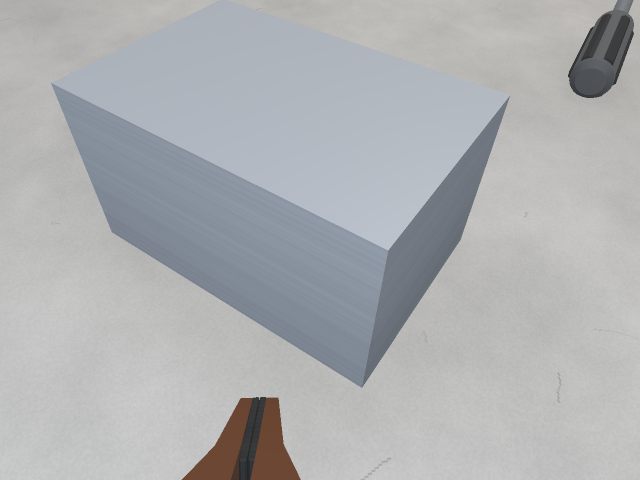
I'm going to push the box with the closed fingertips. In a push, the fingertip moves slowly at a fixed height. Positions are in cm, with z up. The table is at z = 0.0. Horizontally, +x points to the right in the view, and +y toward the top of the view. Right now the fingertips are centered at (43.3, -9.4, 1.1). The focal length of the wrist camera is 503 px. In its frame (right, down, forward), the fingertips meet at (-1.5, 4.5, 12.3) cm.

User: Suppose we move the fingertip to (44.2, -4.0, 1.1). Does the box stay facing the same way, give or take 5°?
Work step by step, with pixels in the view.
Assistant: The push goes from (260, 423) to (300, 254).
In the view, it goes mostly up.
The center of mass is at (285, 172). Projected to the push's height, it's at (286, 214).
The push's line passes right of the center of mass.
Pushing up, right of the center of mass, turns it counterclockwise.
Answer: No

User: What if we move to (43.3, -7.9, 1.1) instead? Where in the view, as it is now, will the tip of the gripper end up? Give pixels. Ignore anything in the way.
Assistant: (264, 368)

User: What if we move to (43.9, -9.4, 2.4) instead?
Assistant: (282, 400)

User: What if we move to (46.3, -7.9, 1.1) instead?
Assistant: (379, 370)

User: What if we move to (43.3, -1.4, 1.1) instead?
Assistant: (278, 199)
